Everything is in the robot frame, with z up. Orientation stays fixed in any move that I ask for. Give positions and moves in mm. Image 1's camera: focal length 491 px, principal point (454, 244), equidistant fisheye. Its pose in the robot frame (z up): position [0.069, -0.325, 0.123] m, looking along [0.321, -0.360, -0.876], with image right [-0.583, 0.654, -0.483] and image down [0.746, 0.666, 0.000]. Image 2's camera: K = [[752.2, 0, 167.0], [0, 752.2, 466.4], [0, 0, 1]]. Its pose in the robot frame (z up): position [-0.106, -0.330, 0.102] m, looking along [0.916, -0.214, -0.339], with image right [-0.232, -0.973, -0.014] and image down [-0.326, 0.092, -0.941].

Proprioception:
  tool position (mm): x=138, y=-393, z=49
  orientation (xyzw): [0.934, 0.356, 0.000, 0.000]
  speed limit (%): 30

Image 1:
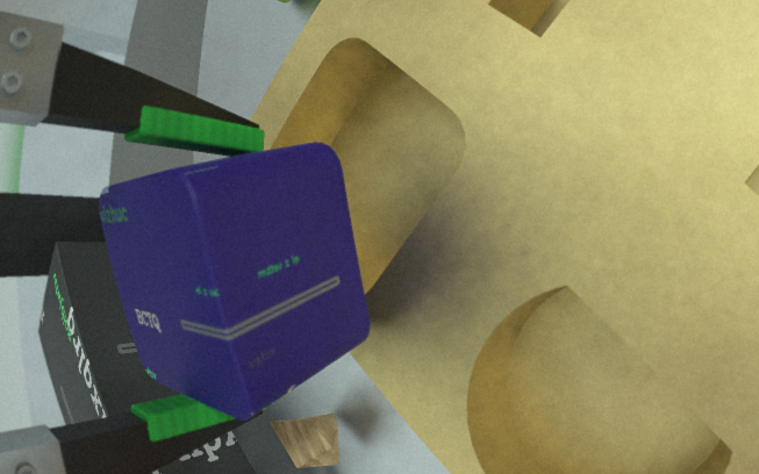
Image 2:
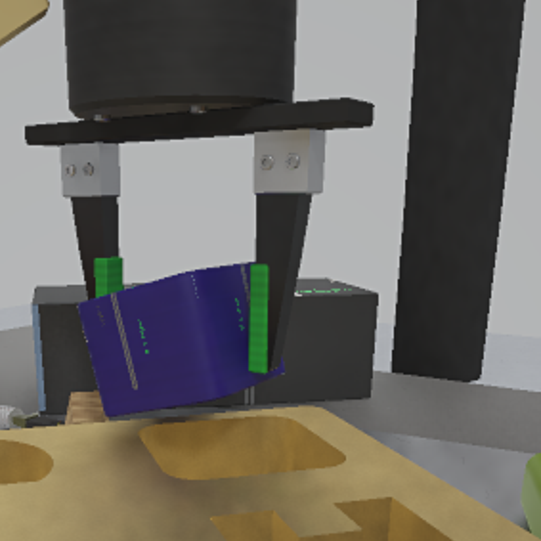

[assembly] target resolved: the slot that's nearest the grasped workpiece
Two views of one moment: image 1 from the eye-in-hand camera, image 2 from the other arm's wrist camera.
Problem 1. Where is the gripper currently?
x=138, y=-393, z=49
